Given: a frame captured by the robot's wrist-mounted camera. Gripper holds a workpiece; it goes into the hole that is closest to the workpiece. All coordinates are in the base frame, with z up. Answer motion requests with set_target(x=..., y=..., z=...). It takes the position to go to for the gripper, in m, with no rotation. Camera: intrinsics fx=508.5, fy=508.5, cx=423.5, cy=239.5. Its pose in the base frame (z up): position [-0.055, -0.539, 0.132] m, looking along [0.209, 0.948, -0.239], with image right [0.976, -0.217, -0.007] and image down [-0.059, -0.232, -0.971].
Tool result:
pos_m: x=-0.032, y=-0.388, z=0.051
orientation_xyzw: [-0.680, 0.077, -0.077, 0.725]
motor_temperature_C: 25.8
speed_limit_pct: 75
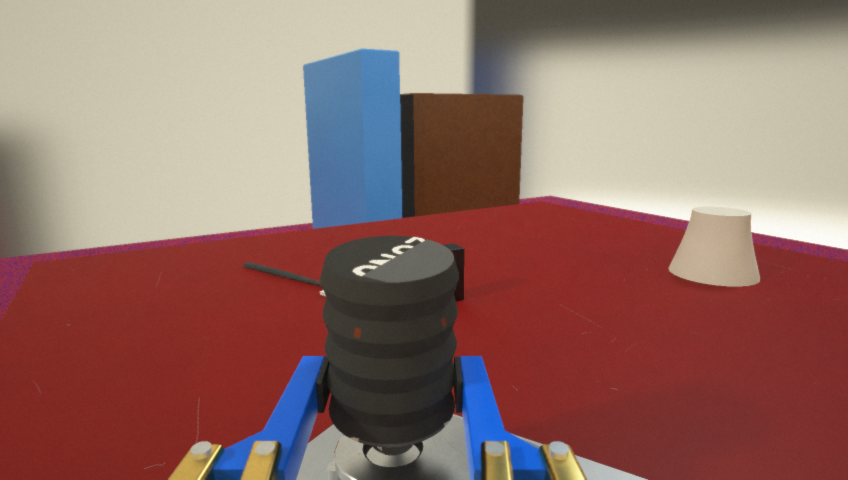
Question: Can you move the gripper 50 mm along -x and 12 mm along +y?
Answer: set_target(x=-0.082, y=-0.376, z=0.051)
